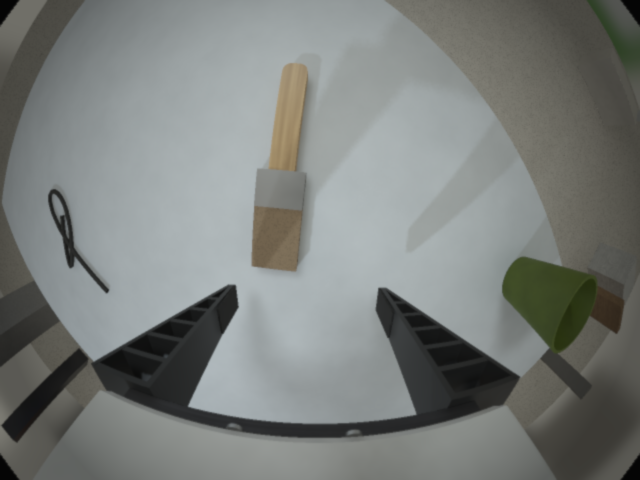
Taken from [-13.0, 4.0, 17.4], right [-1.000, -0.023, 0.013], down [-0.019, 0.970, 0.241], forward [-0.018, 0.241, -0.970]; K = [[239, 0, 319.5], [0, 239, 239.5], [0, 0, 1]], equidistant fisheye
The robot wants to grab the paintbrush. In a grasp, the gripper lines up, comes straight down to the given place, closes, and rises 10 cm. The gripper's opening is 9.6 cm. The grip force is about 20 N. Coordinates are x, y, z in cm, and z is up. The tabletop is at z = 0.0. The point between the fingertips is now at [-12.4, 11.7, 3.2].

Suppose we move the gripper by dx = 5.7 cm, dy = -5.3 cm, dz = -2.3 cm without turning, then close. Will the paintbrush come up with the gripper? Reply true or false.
false

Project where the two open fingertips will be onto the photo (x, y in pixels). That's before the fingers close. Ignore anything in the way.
[176, 215] and [295, 214]
